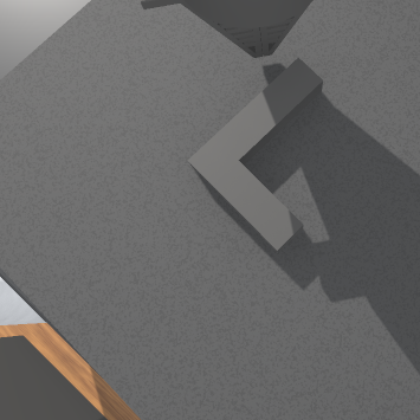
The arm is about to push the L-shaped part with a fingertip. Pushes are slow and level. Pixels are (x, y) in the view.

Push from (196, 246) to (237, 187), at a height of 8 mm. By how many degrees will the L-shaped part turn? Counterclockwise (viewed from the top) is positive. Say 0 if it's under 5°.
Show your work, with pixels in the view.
In the view, it goes mostly up.
The center of mass is at (257, 154).
The push's line passes through the center of mass.
Pushing up, through the center of mass, slides it with almost no turn.
Answer: 0
